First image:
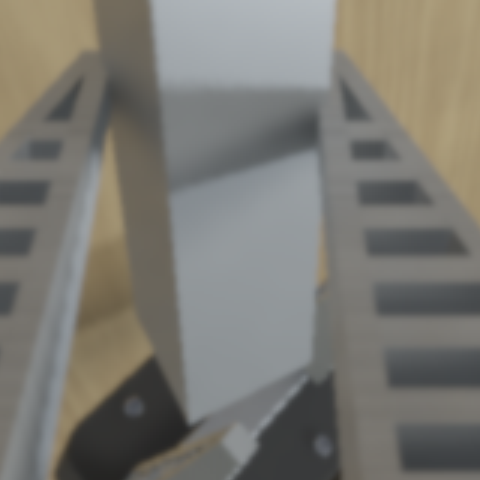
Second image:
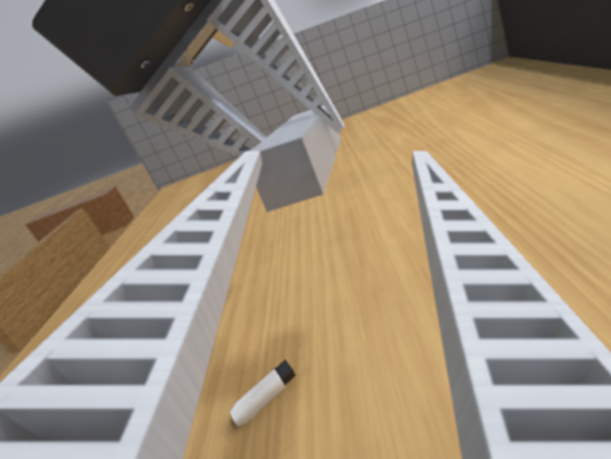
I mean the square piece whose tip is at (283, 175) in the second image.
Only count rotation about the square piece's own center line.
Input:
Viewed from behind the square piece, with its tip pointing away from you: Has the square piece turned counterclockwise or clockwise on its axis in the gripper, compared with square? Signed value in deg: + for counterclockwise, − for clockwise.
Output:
28
